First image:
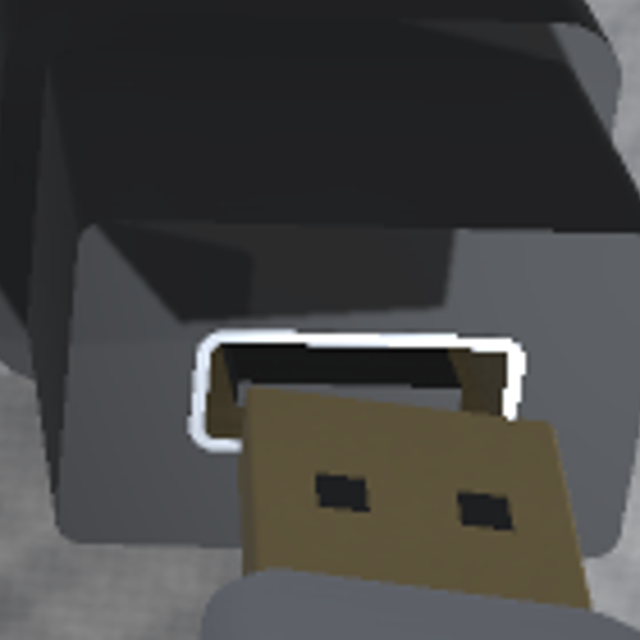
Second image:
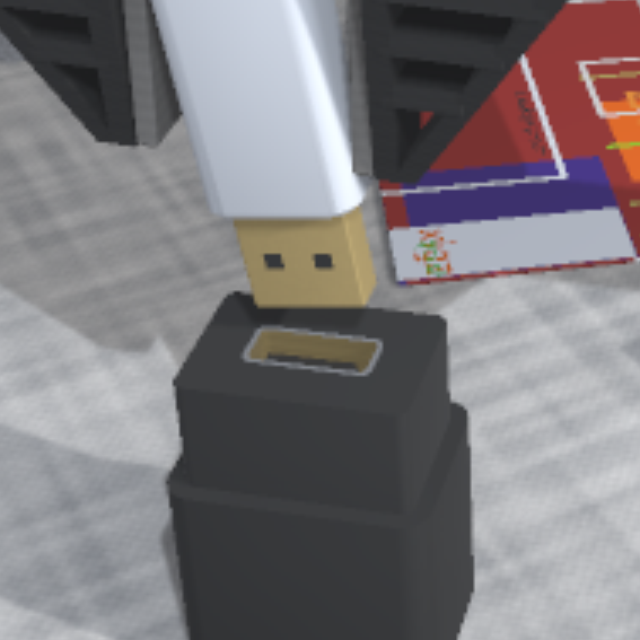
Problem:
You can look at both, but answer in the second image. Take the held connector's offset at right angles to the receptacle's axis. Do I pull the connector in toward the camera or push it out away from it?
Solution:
Pull it in toward the camera, 2.0 mm.
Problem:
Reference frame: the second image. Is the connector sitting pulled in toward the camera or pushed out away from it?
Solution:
Pushed out away from the camera, 2.0 mm.
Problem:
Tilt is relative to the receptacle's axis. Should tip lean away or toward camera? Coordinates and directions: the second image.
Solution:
away
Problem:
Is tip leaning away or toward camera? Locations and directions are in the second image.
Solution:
toward
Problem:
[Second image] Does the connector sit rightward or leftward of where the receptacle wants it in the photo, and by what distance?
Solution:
Rightward, 0.8 mm
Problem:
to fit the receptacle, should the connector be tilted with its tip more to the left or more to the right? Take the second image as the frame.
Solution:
left
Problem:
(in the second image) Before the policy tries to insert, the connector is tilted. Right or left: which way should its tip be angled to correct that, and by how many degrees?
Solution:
Left, 8 degrees
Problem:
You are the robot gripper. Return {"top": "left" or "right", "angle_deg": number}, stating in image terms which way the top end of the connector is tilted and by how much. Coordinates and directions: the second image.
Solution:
{"top": "left", "angle_deg": 8}
